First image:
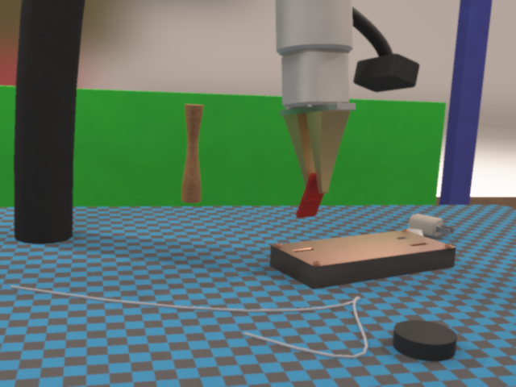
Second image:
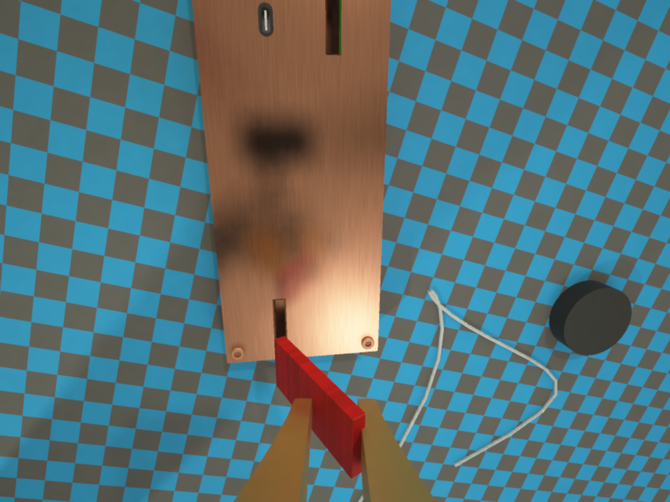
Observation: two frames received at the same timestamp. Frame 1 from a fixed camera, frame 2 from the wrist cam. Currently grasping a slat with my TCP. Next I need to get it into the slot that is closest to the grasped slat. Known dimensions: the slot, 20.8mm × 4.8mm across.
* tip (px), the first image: (305, 216)
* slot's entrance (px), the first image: (303, 249)
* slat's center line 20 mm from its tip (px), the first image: (311, 199)
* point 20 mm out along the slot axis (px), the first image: (304, 229)
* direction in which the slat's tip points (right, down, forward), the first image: [-0.25, 0.80, 0.54]
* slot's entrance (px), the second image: (280, 320)
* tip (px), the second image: (280, 360)
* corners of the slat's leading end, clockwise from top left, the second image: (273, 339), (284, 335), (286, 381), (276, 385)
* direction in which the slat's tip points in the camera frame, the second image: [-0.56, -0.24, 0.79]
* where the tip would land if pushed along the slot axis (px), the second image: (280, 320)
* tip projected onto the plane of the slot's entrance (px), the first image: (303, 249)
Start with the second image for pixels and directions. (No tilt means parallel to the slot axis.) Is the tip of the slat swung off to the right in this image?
No.
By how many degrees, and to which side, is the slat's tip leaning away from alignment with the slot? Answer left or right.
25.7 degrees, left
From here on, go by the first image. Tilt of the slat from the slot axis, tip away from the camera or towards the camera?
away
